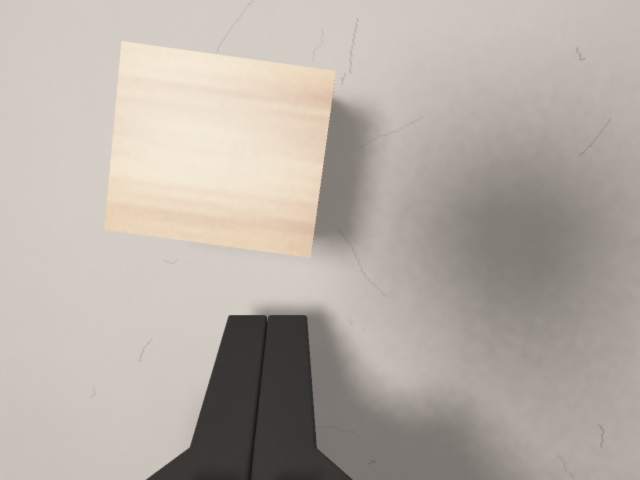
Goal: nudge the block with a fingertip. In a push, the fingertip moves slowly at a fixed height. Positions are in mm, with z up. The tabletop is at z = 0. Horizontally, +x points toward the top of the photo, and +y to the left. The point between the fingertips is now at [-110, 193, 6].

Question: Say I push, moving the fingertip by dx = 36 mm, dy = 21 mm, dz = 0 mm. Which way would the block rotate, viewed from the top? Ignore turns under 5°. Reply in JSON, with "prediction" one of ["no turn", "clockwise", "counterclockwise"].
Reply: {"prediction": "clockwise"}

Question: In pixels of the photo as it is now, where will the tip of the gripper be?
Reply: [155, 173]

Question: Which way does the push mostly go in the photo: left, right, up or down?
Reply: up

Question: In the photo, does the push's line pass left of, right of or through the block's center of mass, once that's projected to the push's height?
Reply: Left of it

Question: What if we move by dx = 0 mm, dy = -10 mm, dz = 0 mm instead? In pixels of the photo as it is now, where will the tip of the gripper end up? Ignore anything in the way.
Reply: [321, 359]
